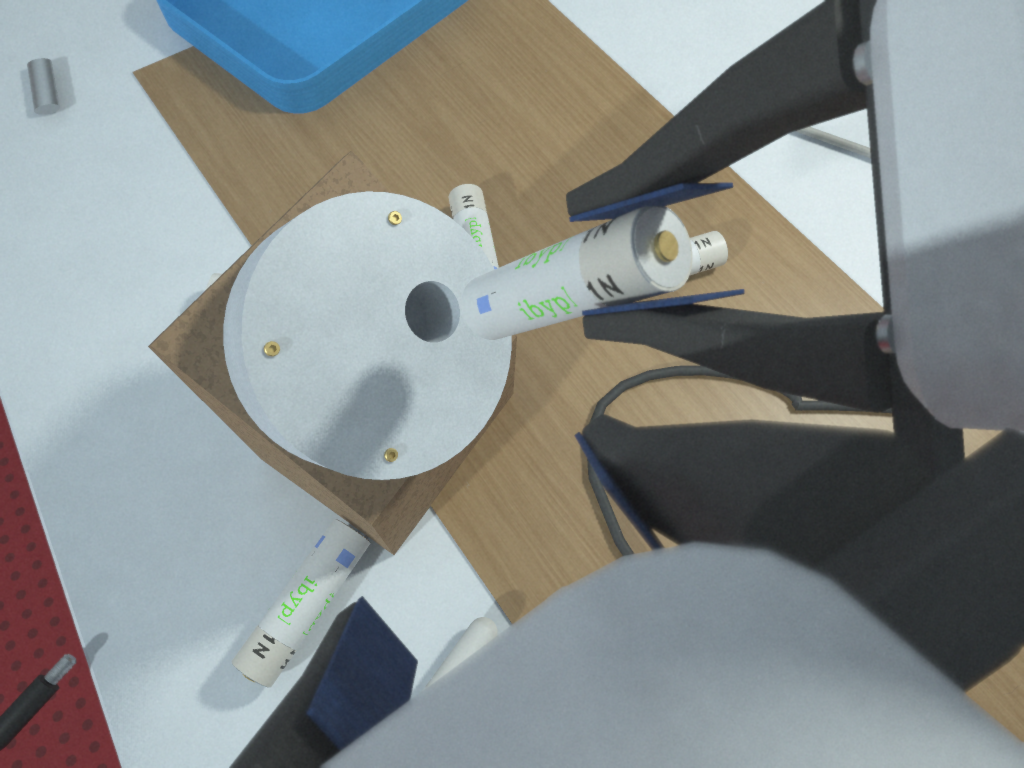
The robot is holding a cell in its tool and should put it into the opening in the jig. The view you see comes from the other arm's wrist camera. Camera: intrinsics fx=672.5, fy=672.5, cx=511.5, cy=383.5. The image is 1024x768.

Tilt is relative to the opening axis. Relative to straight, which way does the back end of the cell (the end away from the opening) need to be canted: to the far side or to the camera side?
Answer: Camera side

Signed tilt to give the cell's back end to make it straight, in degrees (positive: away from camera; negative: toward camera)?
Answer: -3°

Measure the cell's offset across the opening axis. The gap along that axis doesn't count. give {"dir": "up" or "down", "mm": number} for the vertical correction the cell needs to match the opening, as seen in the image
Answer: {"dir": "up", "mm": 1.4}

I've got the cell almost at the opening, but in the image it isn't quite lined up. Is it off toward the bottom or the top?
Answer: bottom

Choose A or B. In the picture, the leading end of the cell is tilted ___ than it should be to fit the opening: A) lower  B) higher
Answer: A
